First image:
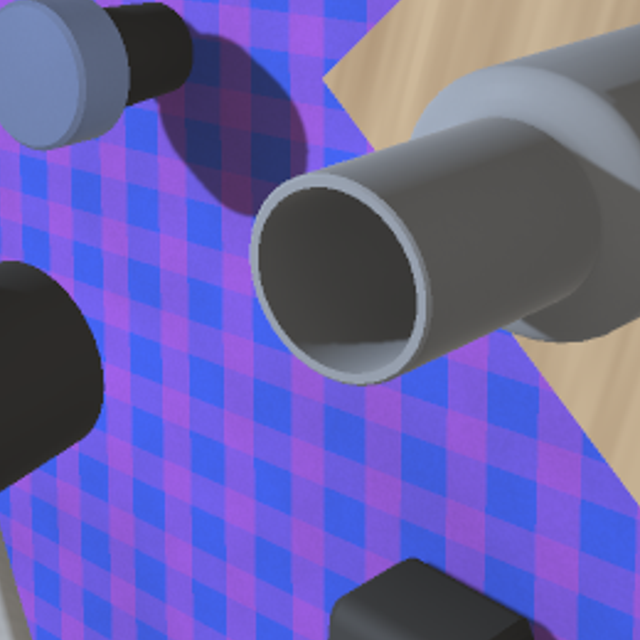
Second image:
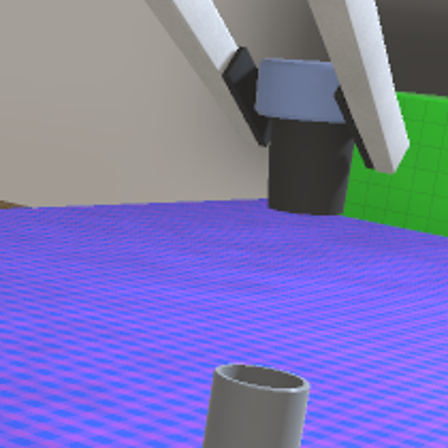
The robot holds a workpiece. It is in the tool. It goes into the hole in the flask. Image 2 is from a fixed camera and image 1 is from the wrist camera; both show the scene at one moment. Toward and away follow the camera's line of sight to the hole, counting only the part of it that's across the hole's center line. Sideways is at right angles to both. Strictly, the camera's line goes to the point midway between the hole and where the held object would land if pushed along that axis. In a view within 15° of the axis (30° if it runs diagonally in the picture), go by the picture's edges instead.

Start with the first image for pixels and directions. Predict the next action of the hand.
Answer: Swing the workpiece's rear end 4° up in the image, pivoting on its tip. Shift the workpiece 4.1 mm down in the image and 1.7 mm toward the camera. Then slide it straight in.
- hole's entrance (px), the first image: (333, 280)
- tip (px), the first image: (31, 353)
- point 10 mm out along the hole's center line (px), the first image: (278, 301)
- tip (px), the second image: (305, 209)
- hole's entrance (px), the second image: (262, 376)
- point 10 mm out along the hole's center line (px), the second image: (268, 338)
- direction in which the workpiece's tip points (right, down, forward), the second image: [-0.06, 0.98, 0.20]
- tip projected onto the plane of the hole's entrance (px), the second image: (277, 377)
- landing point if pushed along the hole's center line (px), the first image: (308, 251)
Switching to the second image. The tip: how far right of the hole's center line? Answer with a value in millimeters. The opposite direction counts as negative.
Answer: 3.9
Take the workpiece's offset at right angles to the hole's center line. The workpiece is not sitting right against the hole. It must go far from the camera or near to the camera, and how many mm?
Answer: Near to the camera, by 1.9 mm.
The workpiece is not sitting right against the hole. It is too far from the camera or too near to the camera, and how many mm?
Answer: Too far from the camera, by 1.9 mm.
